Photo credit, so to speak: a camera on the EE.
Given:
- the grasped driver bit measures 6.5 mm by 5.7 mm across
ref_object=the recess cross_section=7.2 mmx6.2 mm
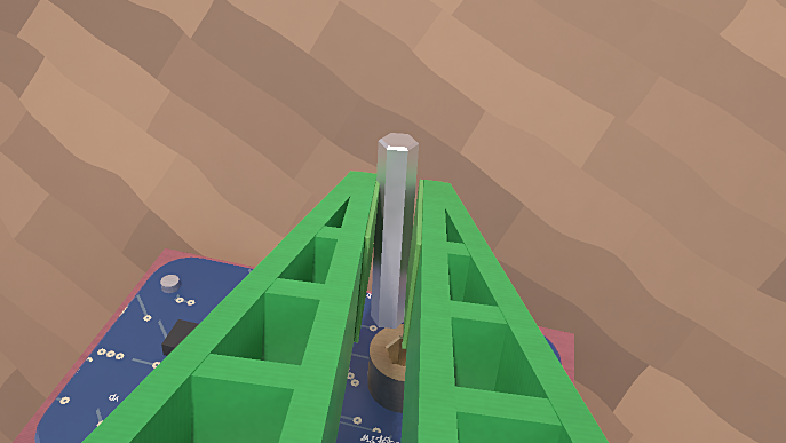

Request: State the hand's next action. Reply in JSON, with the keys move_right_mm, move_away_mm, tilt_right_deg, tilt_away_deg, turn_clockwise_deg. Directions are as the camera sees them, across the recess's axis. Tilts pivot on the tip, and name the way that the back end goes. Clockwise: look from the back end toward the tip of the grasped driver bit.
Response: {"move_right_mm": 3.8, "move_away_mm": -2.2, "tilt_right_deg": 1, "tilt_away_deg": -5, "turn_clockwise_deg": 8}

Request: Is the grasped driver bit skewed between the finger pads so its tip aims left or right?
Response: Right
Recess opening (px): (405, 351)
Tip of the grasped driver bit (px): (388, 318)
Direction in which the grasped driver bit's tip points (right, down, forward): [-0.04, 0.89, 0.46]
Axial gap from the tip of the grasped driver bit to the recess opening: 6 mm
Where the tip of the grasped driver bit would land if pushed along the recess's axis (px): (386, 340)
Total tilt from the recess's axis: 5°
